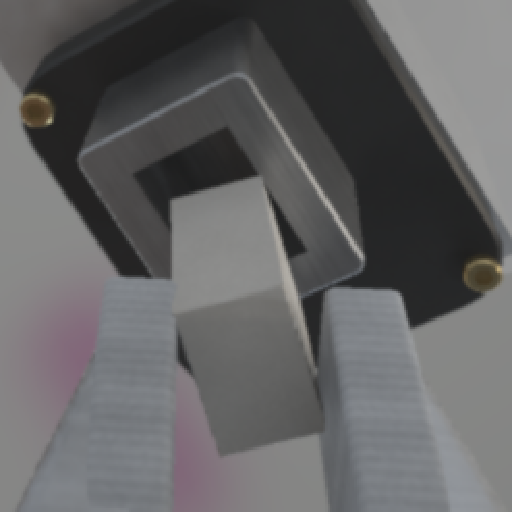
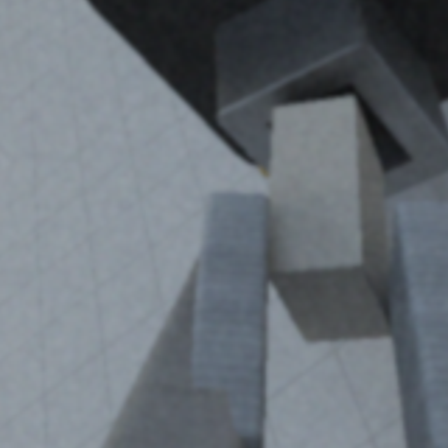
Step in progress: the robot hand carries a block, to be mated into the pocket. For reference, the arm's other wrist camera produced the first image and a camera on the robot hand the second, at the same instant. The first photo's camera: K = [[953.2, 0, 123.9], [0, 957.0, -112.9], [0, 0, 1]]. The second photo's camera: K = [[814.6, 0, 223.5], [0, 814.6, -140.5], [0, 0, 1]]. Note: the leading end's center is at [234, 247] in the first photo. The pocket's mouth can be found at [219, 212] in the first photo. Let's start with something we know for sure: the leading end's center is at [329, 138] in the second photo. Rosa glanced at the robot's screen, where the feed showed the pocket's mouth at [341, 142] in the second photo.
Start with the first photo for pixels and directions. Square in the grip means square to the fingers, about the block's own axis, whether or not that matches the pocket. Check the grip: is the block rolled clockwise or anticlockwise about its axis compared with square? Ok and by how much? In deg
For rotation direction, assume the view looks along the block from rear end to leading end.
anticlockwise, 18°
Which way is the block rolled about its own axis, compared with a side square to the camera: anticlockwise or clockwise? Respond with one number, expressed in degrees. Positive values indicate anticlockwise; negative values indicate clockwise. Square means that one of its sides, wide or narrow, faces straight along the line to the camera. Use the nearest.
9
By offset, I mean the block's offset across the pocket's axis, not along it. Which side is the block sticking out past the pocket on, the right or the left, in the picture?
right
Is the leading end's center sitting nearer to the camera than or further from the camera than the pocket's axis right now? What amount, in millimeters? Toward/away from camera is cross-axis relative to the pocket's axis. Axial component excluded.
further, 4 mm
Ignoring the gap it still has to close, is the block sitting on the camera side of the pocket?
No
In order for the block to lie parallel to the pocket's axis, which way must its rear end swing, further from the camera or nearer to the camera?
further
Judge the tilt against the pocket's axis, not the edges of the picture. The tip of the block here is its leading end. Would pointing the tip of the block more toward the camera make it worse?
No
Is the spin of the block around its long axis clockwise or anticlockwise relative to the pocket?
clockwise
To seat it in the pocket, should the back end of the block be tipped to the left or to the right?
left
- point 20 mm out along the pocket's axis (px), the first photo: [208, 305]
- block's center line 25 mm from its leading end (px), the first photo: [250, 364]
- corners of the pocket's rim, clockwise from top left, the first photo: [131, 174], [227, 125], [308, 251], [211, 294]
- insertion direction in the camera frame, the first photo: [0.16, -0.24, 0.96]
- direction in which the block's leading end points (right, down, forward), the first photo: [0.04, -0.16, 0.99]
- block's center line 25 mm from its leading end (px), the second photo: [331, 294]
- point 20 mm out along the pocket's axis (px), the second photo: [361, 253]
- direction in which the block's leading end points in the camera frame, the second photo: [0.09, -0.57, 0.82]
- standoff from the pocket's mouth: 2 mm
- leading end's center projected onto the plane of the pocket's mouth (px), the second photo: [327, 126]
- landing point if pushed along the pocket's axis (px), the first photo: [235, 237]
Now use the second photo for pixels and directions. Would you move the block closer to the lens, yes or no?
No
